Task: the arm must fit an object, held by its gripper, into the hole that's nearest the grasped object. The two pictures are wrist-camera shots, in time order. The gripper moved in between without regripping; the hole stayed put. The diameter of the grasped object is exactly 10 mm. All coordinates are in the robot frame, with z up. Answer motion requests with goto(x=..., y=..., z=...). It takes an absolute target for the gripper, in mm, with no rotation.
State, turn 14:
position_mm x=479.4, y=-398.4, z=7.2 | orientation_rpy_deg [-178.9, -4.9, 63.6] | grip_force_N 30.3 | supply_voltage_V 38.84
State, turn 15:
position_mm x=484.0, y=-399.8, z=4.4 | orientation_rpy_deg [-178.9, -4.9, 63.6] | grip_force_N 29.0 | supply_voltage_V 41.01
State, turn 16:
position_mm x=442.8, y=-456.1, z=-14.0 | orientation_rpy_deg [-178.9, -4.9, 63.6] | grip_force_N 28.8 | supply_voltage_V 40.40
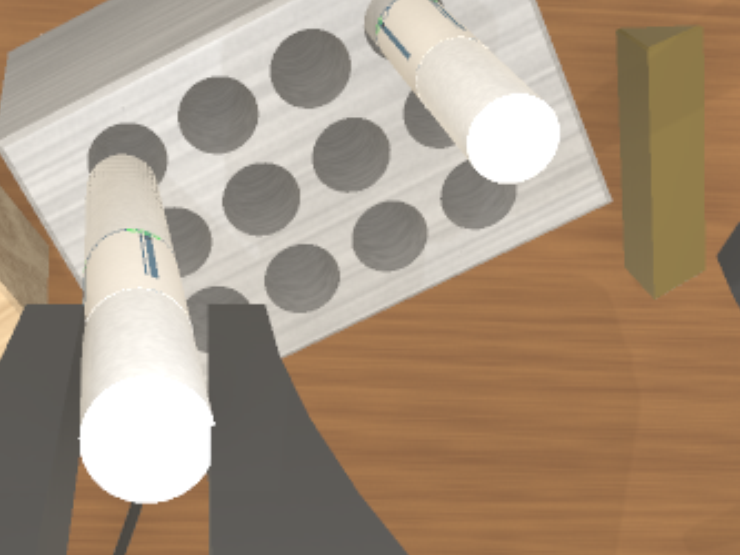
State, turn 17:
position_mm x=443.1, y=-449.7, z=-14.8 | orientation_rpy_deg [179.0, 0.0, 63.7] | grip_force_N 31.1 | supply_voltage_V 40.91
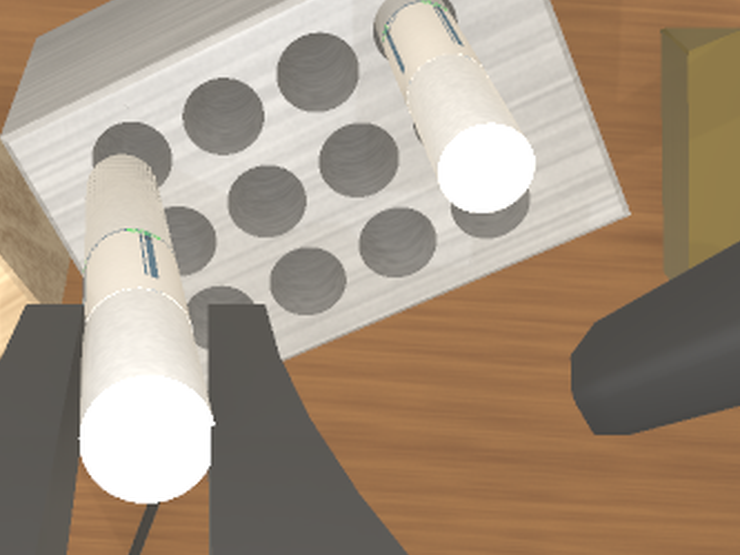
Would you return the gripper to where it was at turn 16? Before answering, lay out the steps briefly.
Now at x=443.1, y=-449.7, z=-14.8
Move by x=-0.3, y=-6.4, z=0.8
x: 443.1 - 0.3 = 442.8
y: -449.7 - 6.4 = -456.1
z: -14.8 + 0.8 = -14.0
=> goto(x=442.8, y=-456.1, z=-14.0)
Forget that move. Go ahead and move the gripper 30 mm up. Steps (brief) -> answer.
Now at x=443.1, y=-449.7, z=-14.8
Move by x=0.0, y=0.0, z=30.0
x: 443.1 + 0.0 = 443.1
y: -449.7 + 0.0 = -449.7
z: -14.8 + 30.0 = 15.2
=> goto(x=443.1, y=-449.7, z=15.2)
